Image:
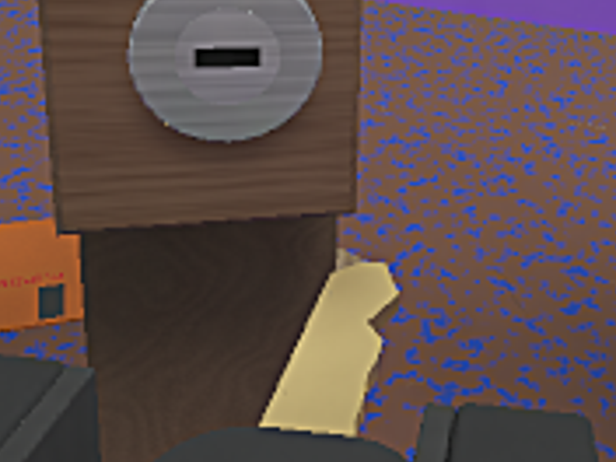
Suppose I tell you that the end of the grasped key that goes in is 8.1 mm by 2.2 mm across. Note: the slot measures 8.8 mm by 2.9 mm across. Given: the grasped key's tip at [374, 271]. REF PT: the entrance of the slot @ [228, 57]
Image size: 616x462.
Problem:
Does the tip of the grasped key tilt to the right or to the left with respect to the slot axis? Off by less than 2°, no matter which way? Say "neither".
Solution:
right
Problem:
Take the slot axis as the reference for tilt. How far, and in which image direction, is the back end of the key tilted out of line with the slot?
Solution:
20° to the left
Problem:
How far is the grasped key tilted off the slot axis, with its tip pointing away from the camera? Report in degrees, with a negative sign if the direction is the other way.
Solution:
5
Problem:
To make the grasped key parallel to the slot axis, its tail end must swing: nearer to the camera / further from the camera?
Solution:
further
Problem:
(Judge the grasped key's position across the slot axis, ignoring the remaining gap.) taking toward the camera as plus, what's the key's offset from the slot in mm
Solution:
-12.6 mm
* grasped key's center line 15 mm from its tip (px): [343, 353]
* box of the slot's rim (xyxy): [194, 46, 260, 68]
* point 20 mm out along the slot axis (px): [232, 112]
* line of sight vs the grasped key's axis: 32°
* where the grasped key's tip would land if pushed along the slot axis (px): [329, 121]
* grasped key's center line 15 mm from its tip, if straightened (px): [400, 356]
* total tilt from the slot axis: 20°
